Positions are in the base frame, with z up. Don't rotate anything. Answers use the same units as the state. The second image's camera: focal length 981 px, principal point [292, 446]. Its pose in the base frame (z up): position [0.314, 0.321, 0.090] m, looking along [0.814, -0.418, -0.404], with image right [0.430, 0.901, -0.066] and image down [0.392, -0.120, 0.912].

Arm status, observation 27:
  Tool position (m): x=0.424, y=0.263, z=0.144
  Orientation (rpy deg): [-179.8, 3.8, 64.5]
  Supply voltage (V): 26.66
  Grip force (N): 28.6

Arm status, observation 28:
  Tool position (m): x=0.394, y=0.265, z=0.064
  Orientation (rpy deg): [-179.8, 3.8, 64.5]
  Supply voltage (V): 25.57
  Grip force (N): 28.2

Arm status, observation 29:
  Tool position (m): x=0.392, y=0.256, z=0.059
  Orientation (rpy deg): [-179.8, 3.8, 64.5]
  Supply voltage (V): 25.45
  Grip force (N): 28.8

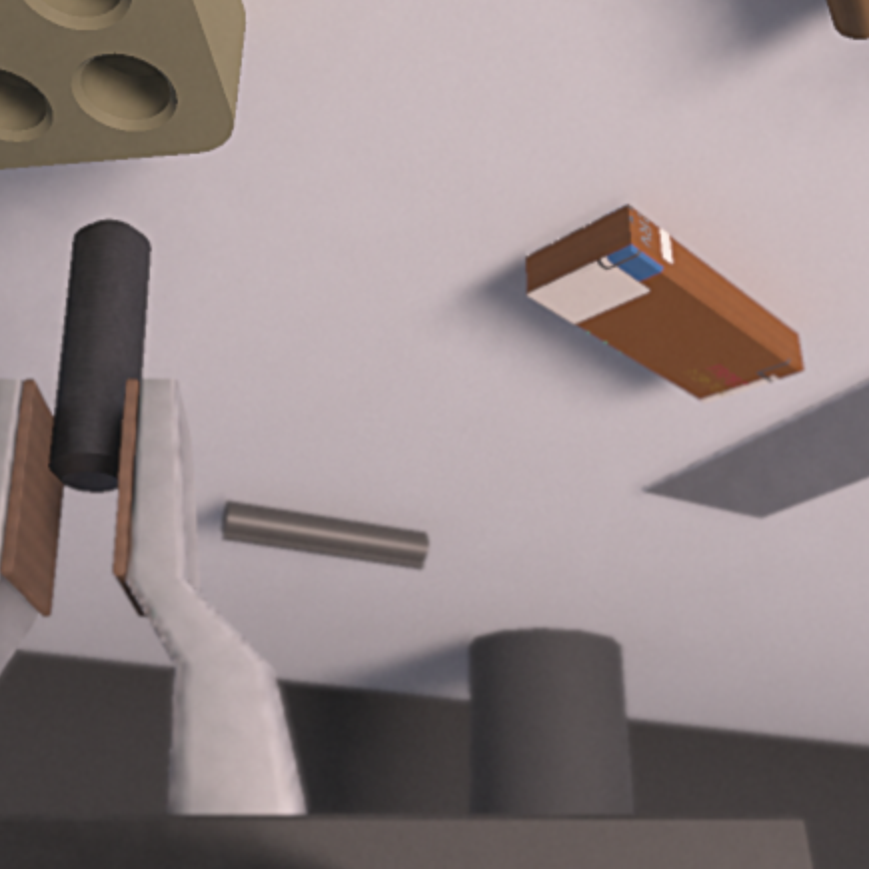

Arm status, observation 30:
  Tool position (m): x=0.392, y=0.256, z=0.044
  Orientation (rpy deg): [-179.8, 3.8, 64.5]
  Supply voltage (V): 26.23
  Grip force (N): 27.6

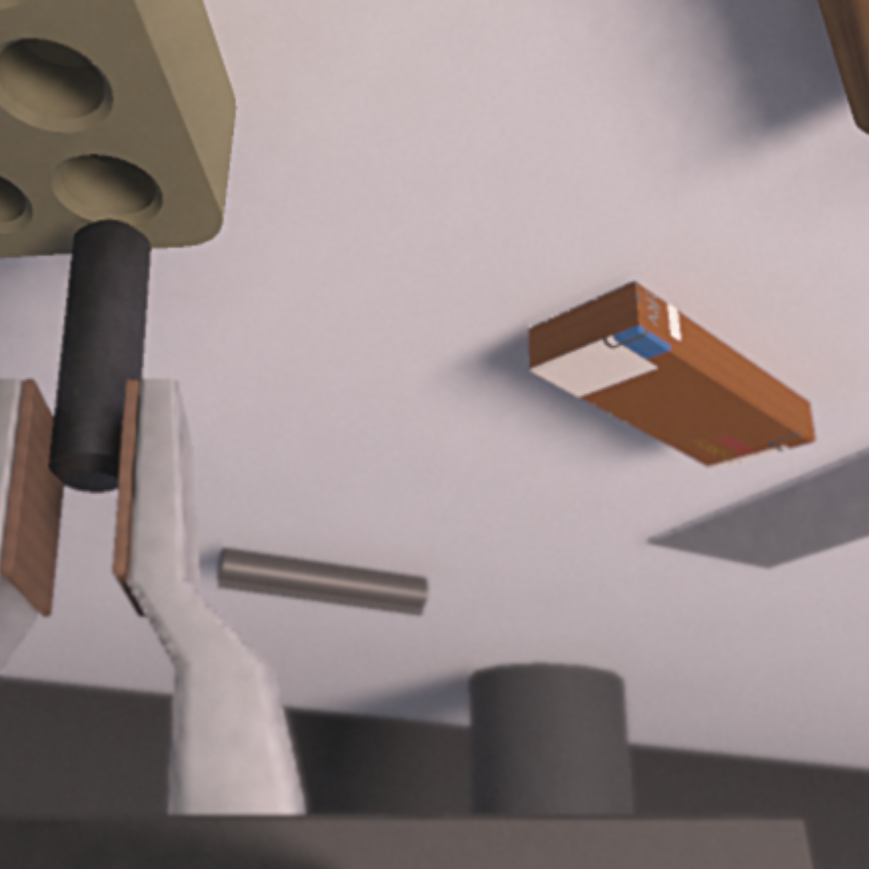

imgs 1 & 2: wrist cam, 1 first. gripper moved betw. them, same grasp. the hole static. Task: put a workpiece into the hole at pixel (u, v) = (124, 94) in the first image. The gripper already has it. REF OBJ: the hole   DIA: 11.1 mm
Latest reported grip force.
27.6 N
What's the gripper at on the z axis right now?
0.044 m
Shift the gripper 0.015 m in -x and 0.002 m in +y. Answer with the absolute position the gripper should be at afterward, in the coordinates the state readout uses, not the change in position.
x=0.377, y=0.258, z=0.044
